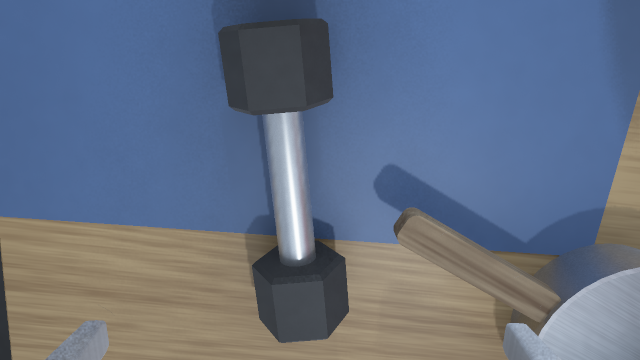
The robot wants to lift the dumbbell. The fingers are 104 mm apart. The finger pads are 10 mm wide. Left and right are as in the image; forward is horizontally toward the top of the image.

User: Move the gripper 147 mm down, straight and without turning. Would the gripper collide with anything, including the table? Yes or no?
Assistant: No

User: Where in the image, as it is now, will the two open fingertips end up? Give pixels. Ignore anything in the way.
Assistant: (218, 171) and (400, 174)

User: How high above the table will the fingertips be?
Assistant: 48 mm

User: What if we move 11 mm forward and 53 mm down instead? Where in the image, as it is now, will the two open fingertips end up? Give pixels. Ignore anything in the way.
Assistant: (166, 216) and (449, 220)
